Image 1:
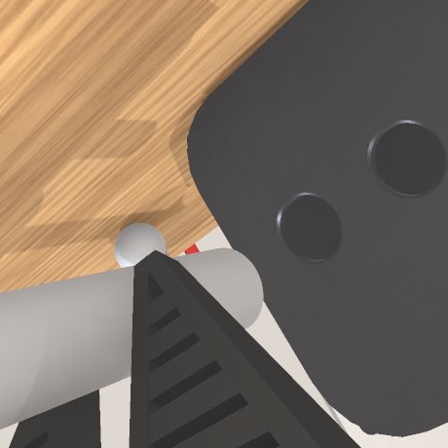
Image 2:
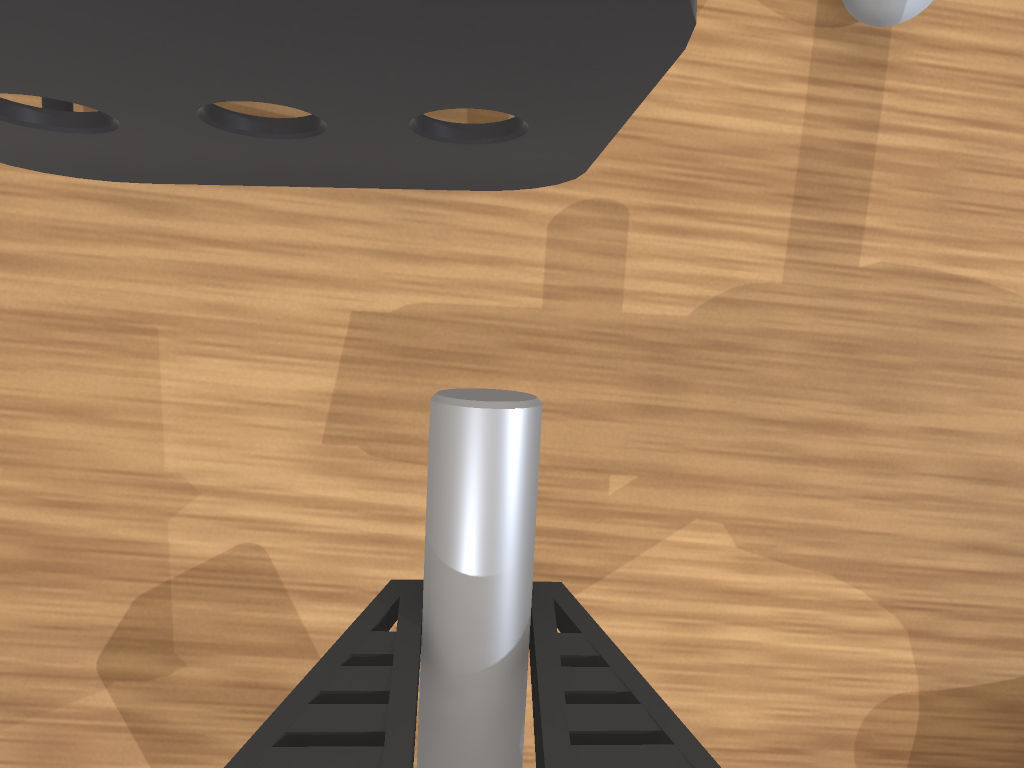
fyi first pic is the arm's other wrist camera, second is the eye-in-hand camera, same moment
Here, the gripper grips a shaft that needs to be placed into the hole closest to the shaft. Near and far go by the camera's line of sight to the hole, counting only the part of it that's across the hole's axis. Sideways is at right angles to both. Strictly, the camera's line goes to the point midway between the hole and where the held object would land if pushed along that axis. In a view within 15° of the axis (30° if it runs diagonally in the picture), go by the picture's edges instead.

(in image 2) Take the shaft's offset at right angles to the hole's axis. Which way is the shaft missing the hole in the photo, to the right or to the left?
It's missing it to the right.

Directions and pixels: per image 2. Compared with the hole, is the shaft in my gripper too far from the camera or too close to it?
It's too close to the camera.

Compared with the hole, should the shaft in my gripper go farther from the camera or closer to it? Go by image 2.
It should go farther from the camera.

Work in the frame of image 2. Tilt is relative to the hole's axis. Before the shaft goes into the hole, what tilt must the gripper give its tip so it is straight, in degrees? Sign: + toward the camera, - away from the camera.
-2°

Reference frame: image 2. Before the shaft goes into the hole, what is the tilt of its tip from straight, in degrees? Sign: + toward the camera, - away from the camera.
+2°

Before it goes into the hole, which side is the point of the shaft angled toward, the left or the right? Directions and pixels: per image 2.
It's angled toward the right.

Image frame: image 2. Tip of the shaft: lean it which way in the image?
Left
